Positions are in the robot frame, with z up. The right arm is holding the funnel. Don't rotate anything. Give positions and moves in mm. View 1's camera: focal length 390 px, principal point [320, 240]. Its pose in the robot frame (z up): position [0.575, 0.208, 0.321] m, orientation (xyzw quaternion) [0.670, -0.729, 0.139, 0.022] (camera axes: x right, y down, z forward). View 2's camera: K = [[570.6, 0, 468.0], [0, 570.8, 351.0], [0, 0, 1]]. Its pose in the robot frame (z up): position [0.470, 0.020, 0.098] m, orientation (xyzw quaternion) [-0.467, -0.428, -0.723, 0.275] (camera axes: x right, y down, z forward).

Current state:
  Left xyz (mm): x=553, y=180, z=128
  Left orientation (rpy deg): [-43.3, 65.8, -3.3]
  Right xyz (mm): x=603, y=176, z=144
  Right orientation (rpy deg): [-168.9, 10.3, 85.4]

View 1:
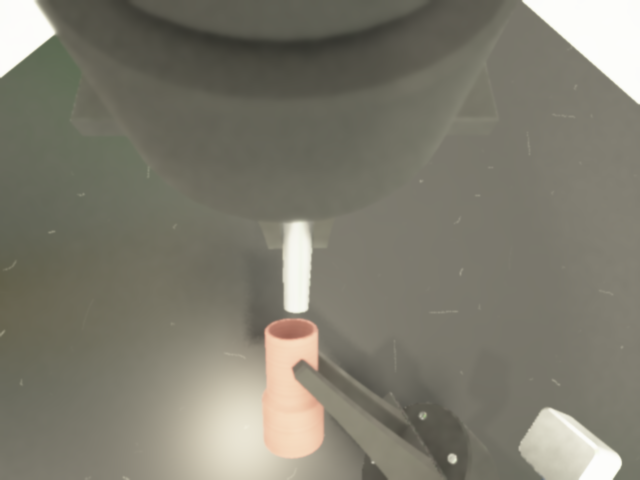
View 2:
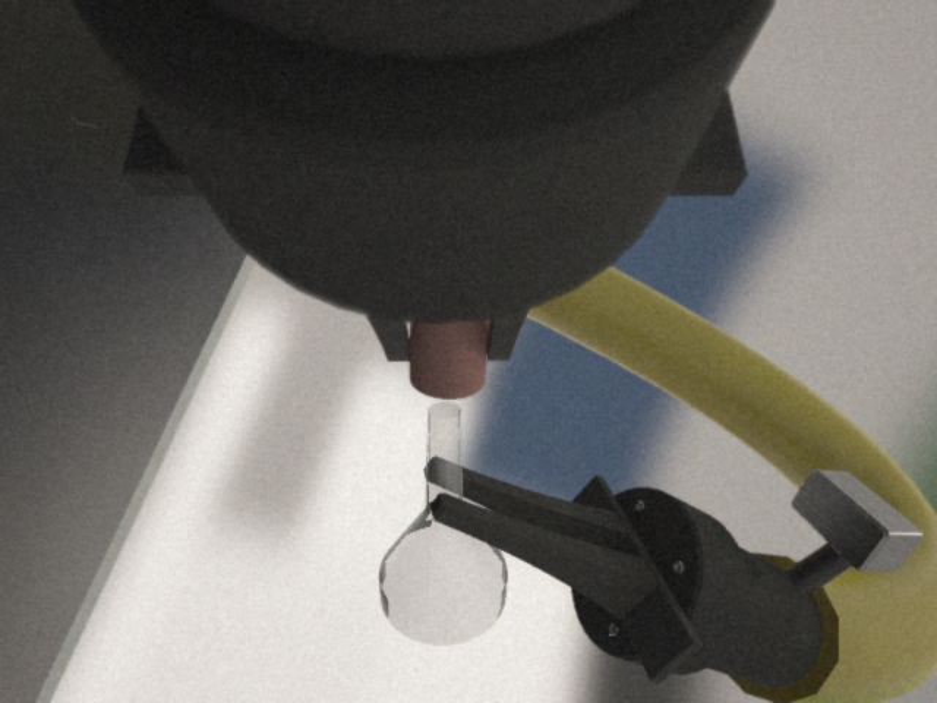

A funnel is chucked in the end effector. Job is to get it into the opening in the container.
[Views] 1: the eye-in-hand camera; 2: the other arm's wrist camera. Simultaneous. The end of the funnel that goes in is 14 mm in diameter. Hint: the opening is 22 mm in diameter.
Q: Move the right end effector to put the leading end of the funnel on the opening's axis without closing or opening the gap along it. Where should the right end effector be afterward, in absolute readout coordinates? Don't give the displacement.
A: x=603, y=179, z=145
